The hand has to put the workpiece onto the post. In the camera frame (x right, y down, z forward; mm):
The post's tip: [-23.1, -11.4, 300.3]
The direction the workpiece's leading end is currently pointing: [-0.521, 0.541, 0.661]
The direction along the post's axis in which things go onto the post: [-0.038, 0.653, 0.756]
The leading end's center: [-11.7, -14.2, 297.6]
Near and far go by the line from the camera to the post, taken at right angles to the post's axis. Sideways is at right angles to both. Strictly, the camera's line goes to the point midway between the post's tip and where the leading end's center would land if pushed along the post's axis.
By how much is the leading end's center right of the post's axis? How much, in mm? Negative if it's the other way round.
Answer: +11.3

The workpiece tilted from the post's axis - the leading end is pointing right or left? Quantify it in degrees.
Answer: Left, 29°

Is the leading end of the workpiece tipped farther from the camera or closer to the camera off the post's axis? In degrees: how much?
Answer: Farther, 3°
